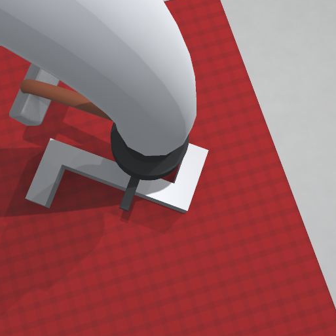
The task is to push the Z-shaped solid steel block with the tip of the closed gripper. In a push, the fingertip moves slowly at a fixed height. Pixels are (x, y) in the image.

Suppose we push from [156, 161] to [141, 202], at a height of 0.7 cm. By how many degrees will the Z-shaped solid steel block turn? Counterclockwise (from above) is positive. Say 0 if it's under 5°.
-22
